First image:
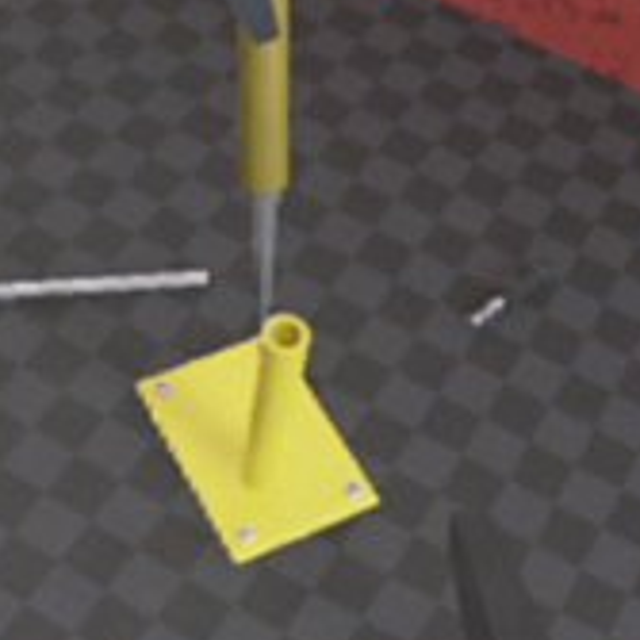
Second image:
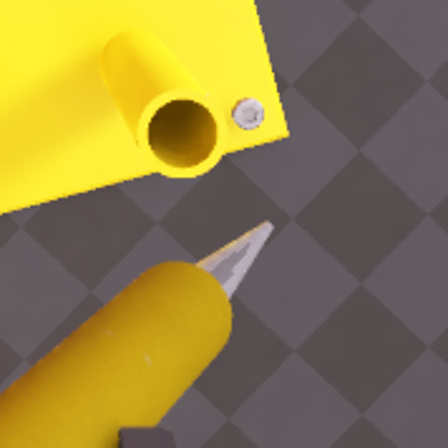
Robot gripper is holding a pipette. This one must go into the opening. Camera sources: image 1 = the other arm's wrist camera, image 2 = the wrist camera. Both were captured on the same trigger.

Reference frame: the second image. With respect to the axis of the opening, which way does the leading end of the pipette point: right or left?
Right
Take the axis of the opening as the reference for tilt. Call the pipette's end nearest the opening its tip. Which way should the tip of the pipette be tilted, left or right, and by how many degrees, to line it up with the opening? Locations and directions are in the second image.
Left, 21 degrees
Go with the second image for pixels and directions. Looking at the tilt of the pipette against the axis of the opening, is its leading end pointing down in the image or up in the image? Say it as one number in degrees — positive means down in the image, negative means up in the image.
-1
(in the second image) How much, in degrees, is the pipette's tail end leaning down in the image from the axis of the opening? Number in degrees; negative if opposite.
1
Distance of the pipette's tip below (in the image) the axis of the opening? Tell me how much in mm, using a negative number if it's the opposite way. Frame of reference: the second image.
8.7
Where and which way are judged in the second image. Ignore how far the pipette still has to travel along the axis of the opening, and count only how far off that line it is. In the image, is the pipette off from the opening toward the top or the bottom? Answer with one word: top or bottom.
bottom
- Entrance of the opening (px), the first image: (285, 334)
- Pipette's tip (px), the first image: (264, 333)
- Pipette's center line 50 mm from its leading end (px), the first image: (263, 137)
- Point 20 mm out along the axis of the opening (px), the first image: (295, 283)
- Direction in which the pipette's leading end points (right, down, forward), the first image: [0.03, 0.88, 0.47]
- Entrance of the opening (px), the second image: (182, 133)
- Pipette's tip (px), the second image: (267, 227)
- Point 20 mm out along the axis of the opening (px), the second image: (202, 162)
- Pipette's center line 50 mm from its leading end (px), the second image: (148, 344)
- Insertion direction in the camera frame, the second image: [-0.02, -0.09, 1.00]
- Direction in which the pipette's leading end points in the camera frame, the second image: [0.34, -0.10, 0.93]
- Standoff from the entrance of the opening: 13.7 mm
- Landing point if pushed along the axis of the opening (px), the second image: (249, 203)
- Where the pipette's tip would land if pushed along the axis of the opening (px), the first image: (258, 367)
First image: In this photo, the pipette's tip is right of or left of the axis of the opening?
Left
